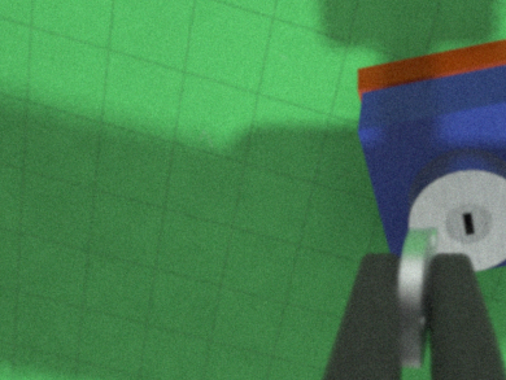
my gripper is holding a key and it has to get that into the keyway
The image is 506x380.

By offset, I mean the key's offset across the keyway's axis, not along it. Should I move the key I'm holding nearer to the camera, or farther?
I should move it farther.
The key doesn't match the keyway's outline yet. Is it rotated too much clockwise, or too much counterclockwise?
It's rotated too much clockwise.
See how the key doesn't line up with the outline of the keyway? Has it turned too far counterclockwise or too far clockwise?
clockwise
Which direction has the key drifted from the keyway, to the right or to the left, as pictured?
It has drifted to the left.
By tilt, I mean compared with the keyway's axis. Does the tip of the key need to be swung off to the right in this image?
No.
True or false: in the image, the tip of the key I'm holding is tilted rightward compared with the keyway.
True
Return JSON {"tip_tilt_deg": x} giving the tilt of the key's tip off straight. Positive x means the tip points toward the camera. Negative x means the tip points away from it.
{"tip_tilt_deg": -13}
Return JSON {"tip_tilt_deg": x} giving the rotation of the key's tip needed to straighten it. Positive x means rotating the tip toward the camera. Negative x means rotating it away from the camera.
{"tip_tilt_deg": 13}
